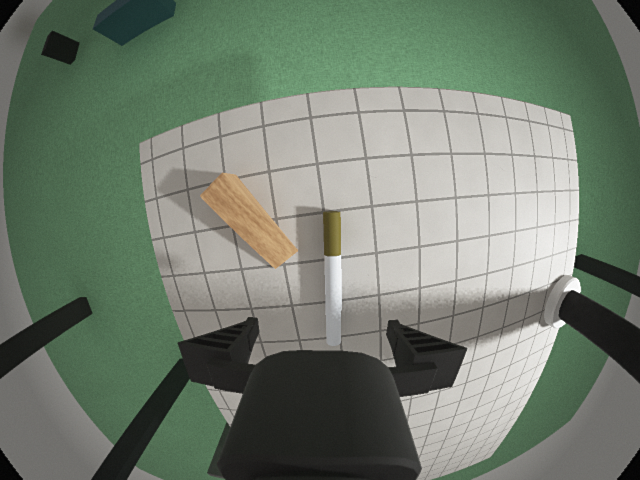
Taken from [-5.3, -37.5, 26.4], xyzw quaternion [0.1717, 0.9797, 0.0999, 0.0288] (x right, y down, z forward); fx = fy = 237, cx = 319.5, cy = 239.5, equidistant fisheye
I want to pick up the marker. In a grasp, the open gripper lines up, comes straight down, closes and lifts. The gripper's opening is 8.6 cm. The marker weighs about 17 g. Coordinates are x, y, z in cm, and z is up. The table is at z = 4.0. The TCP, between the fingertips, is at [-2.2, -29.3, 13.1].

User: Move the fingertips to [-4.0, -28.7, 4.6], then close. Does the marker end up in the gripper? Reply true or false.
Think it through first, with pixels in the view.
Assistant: Open fingertips: [300, 279] and [385, 280]
Their height above the table: 0.6 cm
Way in: clear.
The fingers overlap it by 1.1 cm from their tips.
Width at the pads: 1.5 cm
Once gripped, the pads press on it head-on.
Weight: about 17 g
Center of mass: [333, 283], 0.2 cm horizontally from the middle of where it's gripped
The pads can hold that.
Answer: true
